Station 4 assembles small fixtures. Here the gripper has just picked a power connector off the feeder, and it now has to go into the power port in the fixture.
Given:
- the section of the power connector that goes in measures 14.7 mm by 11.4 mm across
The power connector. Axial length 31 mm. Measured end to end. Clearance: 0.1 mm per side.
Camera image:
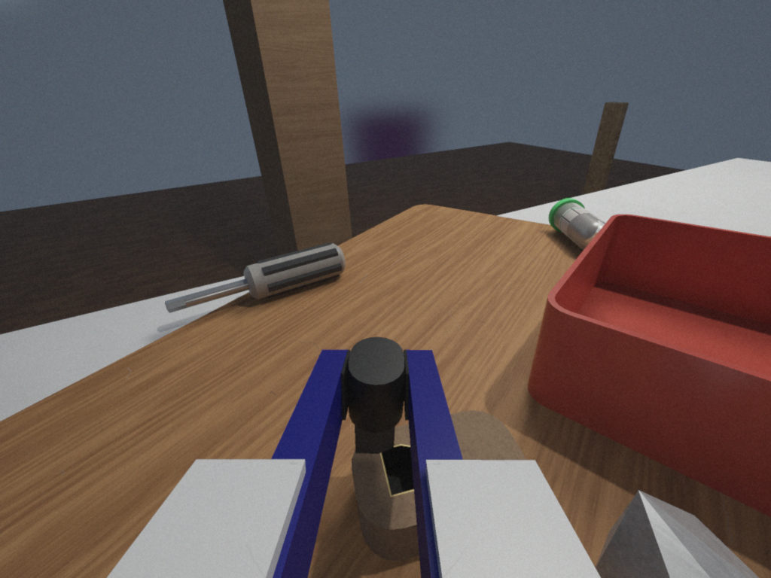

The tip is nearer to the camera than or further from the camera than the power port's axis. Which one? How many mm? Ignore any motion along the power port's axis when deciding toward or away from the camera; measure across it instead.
6 mm further
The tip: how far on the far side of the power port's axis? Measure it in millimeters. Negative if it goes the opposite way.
6
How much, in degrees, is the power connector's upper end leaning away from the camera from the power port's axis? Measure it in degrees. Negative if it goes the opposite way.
-1
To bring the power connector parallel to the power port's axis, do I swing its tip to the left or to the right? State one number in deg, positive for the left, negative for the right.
-4
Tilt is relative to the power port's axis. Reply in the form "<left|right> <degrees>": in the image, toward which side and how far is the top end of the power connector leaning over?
right 4
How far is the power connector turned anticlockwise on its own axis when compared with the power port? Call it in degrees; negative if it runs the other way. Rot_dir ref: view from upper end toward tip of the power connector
-14
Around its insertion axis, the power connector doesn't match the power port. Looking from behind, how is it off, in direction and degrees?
Clockwise by 14°
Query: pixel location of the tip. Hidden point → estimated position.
(375, 432)
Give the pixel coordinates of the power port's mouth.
(403, 467)
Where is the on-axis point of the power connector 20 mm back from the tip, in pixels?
(376, 388)
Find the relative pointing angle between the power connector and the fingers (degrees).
72
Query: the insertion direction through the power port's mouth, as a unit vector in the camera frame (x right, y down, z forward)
[0.04, 0.86, 0.51]
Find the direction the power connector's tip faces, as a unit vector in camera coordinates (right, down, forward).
[-0.03, 0.85, 0.52]
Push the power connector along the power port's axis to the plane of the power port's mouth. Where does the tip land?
(377, 451)
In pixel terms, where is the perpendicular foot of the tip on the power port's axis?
(403, 448)
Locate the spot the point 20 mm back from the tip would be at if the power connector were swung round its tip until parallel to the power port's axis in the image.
(371, 387)
